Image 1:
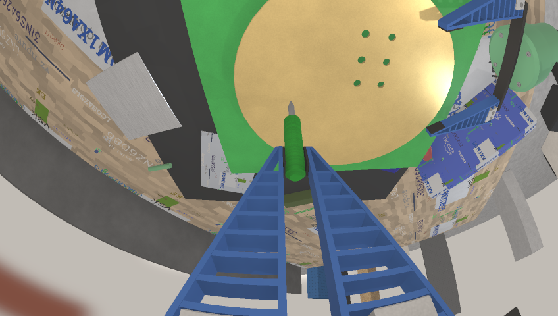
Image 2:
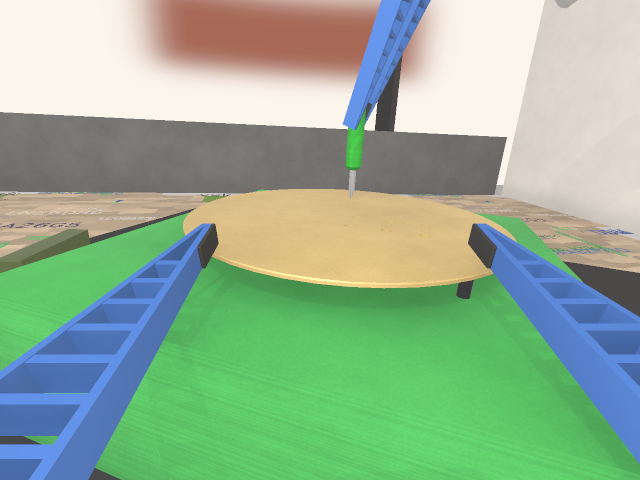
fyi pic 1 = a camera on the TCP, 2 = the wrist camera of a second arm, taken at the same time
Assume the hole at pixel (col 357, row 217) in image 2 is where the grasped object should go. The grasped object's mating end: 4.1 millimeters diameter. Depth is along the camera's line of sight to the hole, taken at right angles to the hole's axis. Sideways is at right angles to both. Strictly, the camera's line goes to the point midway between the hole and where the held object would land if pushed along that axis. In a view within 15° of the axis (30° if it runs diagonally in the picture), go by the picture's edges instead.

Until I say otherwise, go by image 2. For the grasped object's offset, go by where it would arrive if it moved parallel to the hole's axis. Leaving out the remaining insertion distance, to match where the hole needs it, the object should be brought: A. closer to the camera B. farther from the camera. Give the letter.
A

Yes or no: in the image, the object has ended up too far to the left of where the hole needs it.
Yes

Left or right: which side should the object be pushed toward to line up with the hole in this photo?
right

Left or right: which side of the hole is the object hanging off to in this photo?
left
